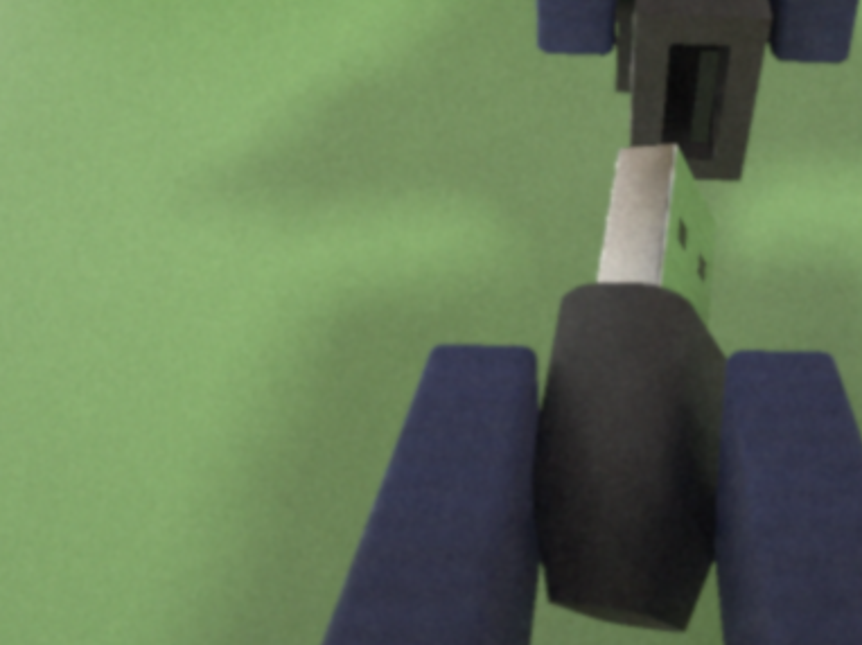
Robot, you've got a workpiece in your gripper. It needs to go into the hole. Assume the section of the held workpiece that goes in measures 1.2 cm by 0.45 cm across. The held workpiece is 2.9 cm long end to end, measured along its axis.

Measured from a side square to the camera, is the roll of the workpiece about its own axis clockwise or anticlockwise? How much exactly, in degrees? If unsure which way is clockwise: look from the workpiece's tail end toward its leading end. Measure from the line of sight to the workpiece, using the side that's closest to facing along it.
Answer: 20° anticlockwise
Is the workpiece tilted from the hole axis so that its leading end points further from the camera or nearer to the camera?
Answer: Nearer
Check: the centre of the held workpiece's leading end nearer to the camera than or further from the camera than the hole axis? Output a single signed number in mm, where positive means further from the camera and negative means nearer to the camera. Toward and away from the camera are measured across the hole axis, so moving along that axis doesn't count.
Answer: 3.7
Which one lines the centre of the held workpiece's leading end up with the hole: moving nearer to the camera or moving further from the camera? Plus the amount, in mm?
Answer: 3.7 mm nearer
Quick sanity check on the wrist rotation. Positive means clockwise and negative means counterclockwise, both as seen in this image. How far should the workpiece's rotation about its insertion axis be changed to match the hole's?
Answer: 20°
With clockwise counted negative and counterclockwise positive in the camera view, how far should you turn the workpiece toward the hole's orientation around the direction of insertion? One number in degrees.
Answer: -20°
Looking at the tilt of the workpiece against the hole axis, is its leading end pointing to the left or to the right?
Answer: Right
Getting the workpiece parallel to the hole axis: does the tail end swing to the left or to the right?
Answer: Right
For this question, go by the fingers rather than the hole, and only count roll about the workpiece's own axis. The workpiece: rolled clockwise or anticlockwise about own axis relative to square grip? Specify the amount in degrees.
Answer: 20° anticlockwise
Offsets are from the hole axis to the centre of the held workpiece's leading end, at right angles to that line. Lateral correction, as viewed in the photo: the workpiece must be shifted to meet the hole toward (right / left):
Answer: Right
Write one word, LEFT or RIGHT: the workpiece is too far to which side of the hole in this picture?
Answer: LEFT
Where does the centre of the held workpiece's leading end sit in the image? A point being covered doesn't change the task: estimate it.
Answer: (670, 187)
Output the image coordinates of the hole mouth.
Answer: (693, 105)
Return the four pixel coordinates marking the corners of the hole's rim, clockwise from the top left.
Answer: (668, 42), (732, 45), (715, 160), (659, 158)
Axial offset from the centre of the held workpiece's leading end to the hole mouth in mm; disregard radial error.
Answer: 5.3 mm
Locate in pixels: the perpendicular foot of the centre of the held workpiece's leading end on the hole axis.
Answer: (696, 152)
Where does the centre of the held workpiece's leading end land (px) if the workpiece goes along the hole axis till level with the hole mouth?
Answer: (669, 140)
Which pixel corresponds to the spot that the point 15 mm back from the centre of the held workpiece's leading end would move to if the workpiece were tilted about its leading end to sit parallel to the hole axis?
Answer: (676, 357)
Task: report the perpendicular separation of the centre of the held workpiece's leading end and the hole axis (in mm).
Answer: 4.3
